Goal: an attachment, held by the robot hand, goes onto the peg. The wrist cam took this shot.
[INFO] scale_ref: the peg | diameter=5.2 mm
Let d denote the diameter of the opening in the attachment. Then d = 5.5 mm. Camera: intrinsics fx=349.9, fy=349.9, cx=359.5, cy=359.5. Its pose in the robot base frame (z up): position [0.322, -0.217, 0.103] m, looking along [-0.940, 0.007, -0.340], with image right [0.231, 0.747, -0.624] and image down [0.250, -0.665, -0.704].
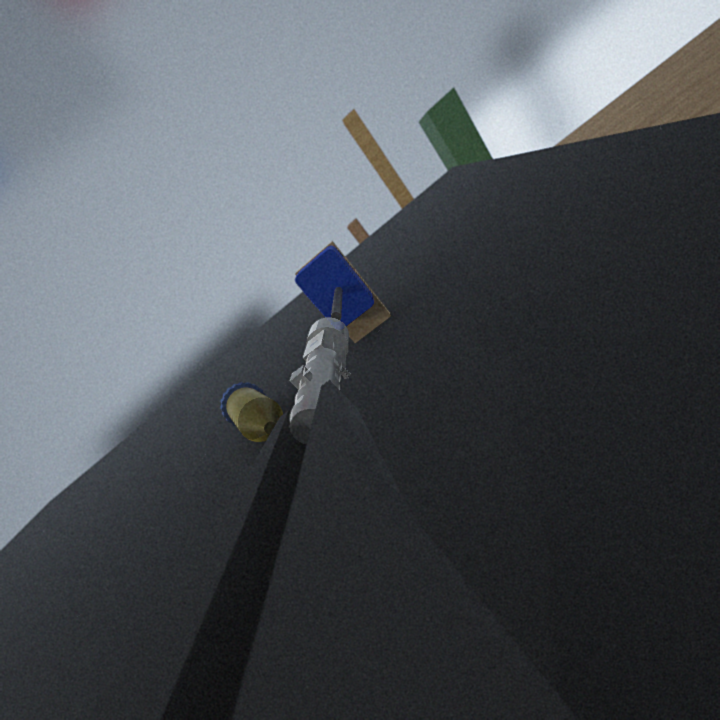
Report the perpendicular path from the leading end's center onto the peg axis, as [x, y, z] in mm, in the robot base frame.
[0.4, 1.5, -1.3]

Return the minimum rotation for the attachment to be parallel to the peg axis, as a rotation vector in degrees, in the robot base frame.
[0, 0, 2]

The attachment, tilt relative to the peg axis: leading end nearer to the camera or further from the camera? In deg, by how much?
nearer, 2°

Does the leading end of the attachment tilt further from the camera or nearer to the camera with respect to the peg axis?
nearer

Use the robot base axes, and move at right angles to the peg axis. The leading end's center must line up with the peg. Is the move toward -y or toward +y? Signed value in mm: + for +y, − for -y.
1.5

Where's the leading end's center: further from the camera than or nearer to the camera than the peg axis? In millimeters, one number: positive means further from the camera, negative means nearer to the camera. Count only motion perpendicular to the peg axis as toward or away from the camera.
0.3

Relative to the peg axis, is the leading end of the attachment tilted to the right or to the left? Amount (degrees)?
right, 1°
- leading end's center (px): [329, 336]
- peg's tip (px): [336, 317]
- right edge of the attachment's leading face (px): [349, 338]
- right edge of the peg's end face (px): [341, 317]
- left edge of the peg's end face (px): [330, 316]
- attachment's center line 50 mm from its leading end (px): [317, 398]
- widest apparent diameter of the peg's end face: 11 px
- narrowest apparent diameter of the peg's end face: 10 px
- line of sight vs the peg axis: 17°
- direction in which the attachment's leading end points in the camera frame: [-0.01, -0.44, 0.90]
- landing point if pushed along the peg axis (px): [331, 317]
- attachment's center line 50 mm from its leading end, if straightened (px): [321, 394]
